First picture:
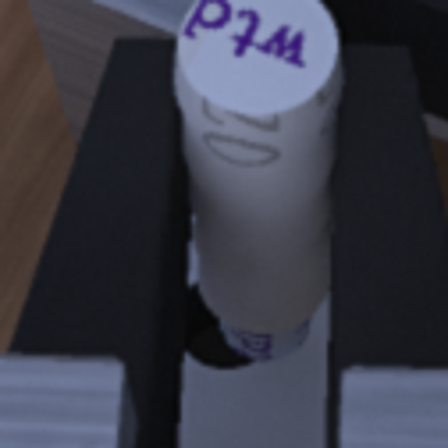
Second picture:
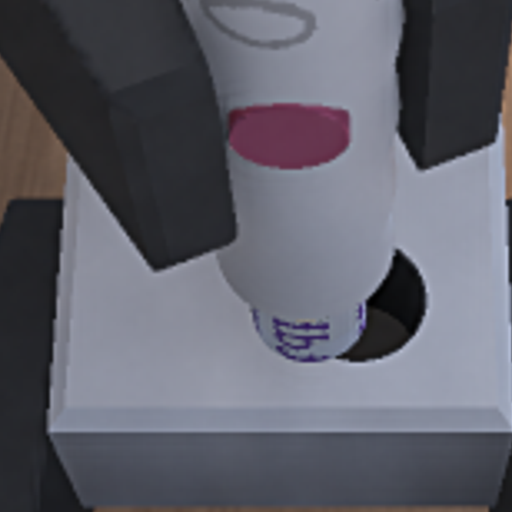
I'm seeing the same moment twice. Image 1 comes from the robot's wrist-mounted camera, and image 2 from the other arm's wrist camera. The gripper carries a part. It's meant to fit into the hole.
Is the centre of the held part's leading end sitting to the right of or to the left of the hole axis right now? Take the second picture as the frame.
Left

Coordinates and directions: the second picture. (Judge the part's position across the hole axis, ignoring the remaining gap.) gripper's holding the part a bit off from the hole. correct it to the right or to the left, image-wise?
to the right

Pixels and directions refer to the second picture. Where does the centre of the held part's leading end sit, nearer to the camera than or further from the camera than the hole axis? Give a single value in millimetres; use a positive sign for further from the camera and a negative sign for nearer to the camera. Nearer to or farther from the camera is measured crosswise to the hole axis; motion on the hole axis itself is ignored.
-1.0

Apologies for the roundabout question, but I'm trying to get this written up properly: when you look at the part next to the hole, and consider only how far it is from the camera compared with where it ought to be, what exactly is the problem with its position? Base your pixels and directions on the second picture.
It's too close to the camera

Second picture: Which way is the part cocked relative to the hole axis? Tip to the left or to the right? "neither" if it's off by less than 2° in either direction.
neither
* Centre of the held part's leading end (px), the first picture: (265, 321)
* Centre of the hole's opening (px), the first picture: (226, 320)
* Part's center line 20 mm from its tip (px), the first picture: (262, 213)
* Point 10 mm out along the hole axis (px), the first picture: (221, 269)
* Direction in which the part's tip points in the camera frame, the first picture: [0.00, 0.42, 0.91]
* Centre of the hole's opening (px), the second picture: (358, 298)
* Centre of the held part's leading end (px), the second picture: (310, 311)
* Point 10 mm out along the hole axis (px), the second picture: (359, 224)
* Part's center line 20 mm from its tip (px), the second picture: (298, 149)
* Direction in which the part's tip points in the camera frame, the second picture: [0.01, 0.39, 0.92]
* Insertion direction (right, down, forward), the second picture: [0.00, 0.39, 0.92]
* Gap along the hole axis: 0.4 mm
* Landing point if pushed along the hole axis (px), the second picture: (310, 314)
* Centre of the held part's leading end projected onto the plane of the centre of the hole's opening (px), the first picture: (266, 323)
